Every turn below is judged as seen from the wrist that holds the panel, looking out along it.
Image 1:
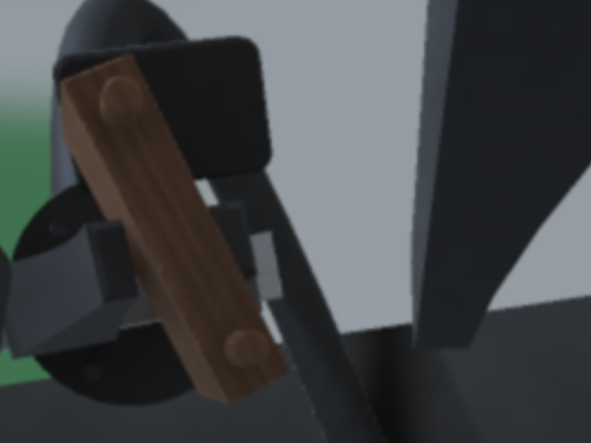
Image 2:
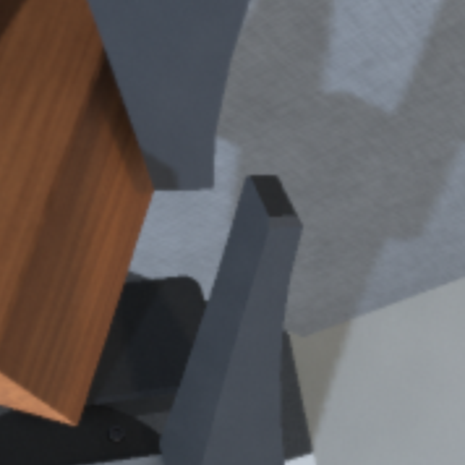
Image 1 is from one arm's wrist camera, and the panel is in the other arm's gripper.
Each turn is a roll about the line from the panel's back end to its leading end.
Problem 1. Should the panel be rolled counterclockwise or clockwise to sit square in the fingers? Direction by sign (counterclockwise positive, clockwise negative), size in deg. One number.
16
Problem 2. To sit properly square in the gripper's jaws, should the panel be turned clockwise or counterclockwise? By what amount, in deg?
16° counterclockwise
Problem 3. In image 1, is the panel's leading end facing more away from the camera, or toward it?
Toward
